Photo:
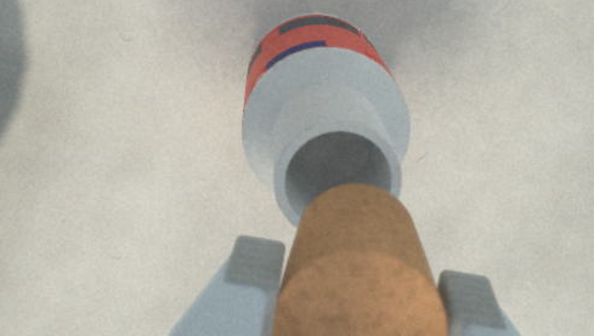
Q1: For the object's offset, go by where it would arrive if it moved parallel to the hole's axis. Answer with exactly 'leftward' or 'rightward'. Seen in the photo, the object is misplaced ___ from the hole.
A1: rightward
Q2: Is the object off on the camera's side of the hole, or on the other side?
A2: the camera's side
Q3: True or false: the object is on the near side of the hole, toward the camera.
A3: True
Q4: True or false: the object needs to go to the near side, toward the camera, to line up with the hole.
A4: False
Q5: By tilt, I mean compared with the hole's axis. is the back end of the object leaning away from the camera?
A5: no
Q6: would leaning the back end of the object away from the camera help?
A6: yes
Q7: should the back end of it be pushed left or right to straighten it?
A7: right
